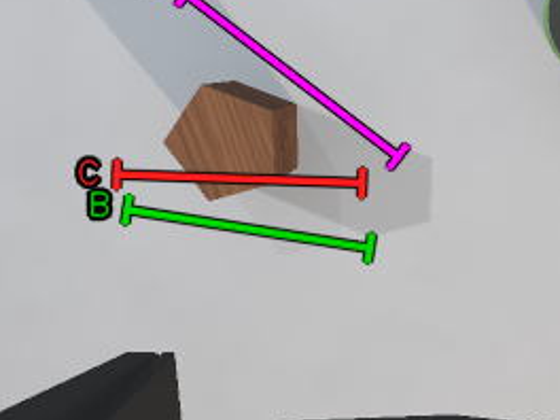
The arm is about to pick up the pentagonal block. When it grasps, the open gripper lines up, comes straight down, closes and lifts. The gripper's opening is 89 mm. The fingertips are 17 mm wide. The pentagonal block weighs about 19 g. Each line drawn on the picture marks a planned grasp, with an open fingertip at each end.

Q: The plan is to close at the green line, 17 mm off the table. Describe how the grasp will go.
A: The fingers miss it, and close on air.
